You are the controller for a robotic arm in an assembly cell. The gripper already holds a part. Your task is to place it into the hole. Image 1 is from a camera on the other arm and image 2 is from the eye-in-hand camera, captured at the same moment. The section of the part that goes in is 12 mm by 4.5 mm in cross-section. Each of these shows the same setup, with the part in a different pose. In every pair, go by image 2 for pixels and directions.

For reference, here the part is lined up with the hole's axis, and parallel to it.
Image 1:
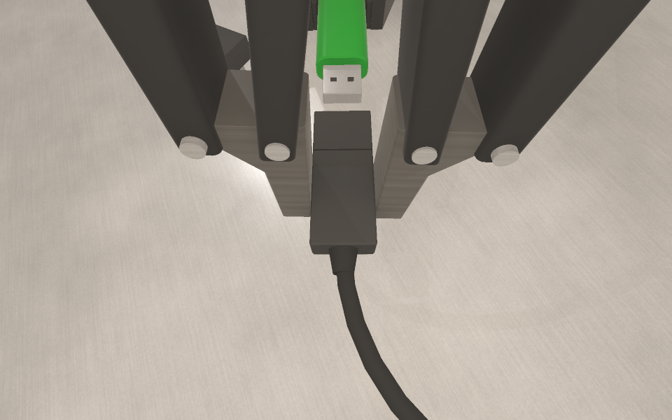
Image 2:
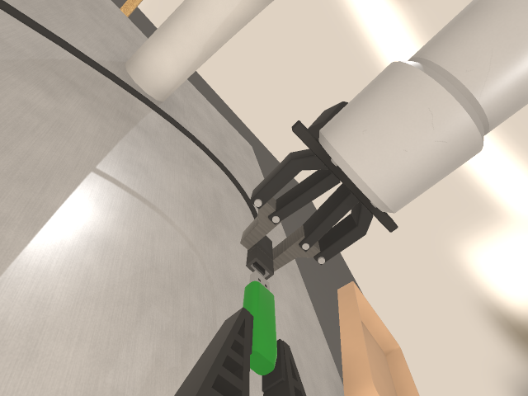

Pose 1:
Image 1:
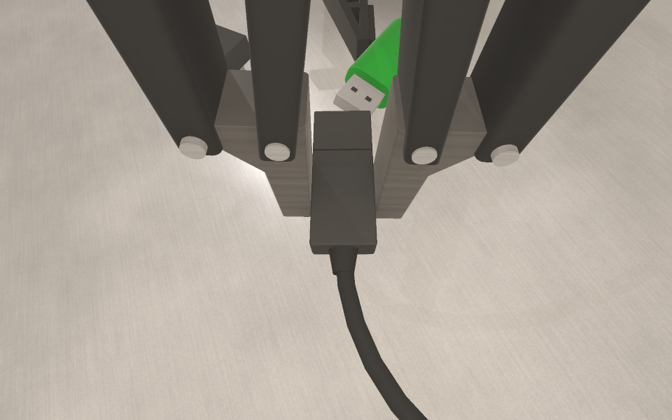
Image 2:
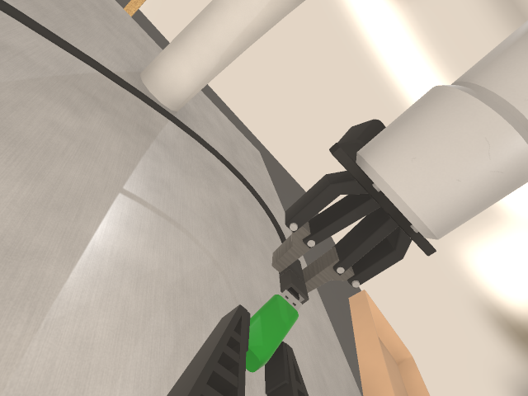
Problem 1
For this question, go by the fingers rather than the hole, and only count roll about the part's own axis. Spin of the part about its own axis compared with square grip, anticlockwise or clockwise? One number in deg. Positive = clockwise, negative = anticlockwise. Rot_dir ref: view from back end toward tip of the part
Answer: -20
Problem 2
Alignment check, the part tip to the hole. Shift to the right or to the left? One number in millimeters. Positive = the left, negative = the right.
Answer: -2.0
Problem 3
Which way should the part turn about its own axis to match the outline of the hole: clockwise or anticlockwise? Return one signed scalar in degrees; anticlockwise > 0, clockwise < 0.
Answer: -17
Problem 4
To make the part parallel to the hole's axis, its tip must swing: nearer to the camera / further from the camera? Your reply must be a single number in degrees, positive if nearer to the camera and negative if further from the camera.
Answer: +19
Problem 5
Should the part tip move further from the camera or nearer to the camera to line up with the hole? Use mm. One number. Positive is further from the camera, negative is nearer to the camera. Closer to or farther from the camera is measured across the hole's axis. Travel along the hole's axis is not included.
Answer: +1.7
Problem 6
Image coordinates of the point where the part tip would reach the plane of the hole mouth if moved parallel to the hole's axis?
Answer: (291, 293)

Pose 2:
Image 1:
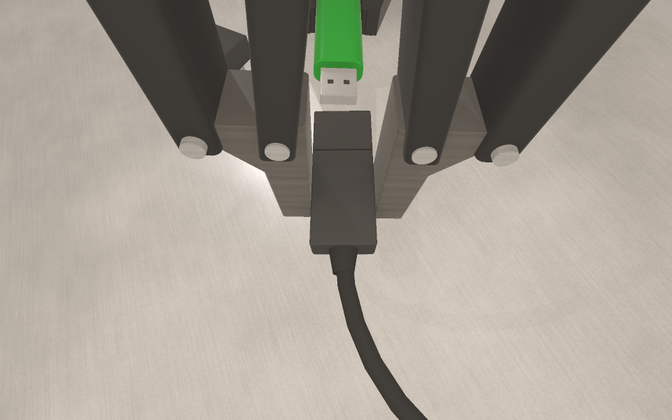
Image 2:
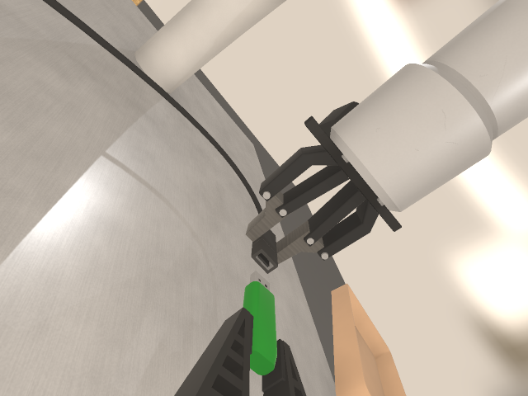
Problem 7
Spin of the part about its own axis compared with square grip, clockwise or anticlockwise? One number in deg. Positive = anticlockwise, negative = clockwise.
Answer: 0
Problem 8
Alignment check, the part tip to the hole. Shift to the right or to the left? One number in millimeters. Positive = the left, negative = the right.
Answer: -2.6
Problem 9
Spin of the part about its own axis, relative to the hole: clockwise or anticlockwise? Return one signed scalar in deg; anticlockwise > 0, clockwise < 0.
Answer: +3
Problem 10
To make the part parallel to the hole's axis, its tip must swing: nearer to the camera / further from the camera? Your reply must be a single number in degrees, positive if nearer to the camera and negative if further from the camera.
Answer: 0
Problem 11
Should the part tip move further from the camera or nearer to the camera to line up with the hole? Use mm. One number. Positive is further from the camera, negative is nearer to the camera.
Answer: -3.8
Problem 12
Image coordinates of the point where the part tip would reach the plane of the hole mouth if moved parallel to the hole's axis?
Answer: (260, 266)

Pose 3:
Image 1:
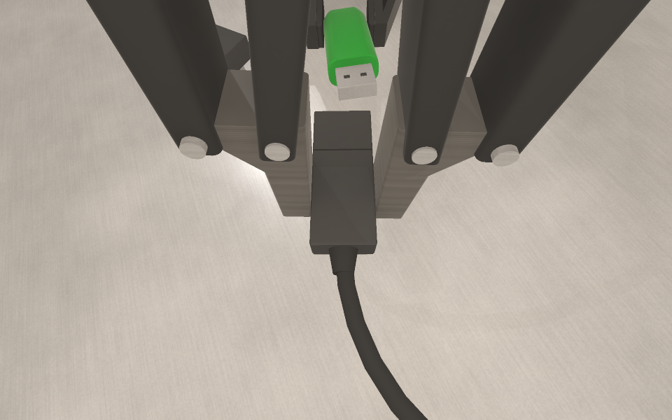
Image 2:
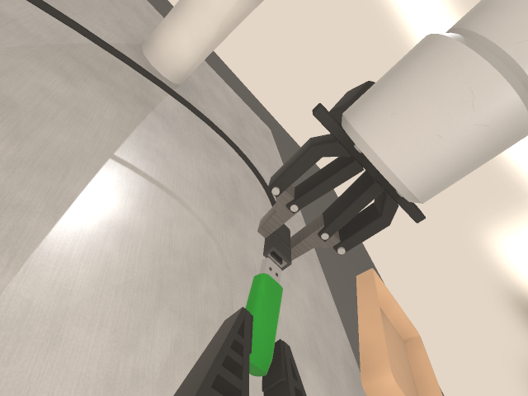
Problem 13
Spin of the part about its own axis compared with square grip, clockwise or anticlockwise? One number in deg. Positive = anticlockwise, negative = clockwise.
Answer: -4
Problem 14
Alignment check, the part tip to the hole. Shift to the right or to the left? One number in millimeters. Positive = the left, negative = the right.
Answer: -2.8
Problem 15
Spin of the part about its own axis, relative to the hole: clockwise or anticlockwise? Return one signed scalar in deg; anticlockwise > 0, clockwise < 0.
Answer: -4
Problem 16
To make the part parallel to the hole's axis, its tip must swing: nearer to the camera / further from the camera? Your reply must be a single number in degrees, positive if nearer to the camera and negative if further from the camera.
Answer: -13
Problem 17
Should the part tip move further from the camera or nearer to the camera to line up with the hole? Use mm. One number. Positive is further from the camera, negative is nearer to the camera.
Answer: +4.0
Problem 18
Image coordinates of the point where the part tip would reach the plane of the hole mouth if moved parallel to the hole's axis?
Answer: (272, 253)

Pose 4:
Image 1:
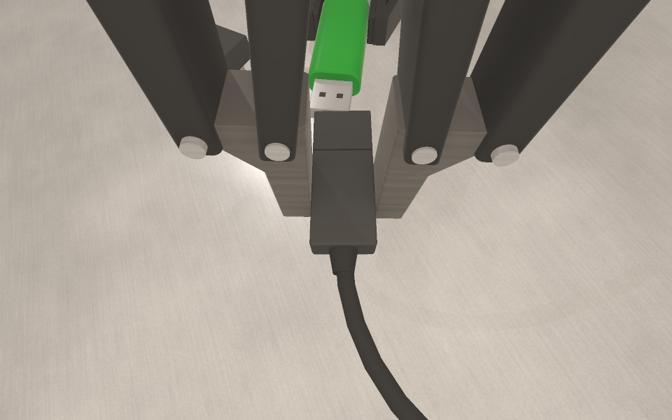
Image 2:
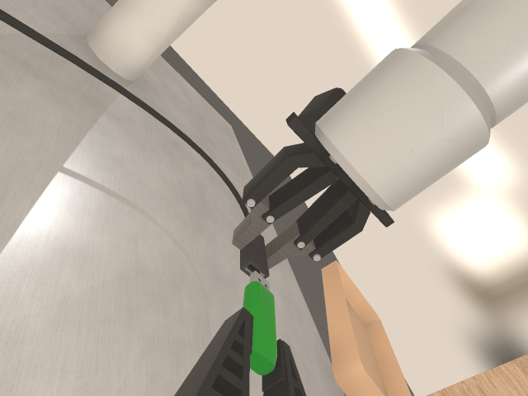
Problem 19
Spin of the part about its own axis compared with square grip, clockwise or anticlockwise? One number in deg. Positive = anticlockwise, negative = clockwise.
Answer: 0
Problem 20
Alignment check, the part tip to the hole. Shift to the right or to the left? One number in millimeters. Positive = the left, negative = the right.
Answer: +2.5
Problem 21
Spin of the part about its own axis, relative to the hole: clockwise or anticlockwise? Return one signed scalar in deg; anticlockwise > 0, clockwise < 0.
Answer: 0
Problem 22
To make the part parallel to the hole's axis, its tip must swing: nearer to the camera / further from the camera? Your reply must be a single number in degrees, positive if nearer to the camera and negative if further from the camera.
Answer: +5
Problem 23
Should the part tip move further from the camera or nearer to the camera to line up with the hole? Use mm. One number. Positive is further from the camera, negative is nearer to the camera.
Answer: -3.2
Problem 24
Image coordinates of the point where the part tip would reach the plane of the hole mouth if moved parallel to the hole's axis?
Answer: (259, 276)

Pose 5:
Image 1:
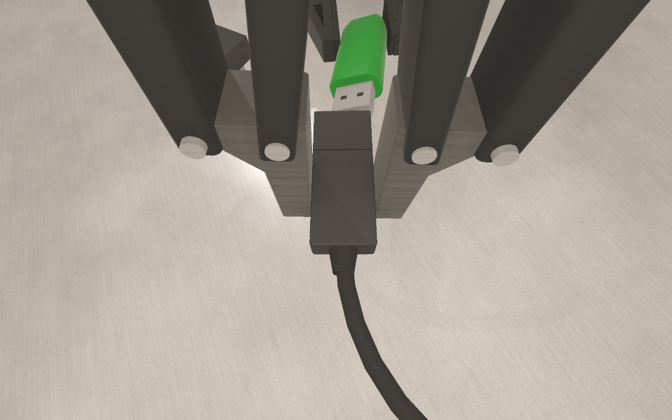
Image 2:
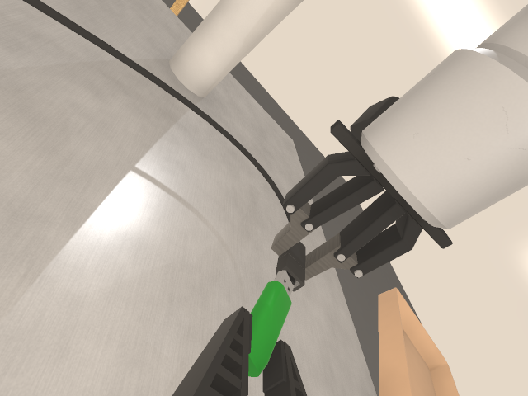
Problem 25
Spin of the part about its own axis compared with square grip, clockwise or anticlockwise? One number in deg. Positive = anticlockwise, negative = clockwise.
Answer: -15
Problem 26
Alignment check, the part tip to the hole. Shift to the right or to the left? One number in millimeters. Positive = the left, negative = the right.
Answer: -2.1
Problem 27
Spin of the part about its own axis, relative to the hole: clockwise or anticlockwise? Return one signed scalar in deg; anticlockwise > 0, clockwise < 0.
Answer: -18
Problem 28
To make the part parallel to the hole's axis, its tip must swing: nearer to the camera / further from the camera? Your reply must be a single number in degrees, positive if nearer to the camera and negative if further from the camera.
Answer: -4
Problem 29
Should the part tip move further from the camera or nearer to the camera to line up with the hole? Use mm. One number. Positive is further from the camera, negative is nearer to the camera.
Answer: +2.0
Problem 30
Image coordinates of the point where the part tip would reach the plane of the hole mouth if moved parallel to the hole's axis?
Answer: (286, 275)
